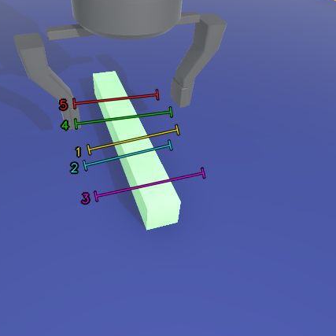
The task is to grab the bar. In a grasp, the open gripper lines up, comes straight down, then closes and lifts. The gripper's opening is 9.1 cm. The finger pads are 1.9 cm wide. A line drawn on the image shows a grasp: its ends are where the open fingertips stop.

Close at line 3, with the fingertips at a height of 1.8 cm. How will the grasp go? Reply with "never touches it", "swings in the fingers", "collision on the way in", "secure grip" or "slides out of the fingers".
secure grip
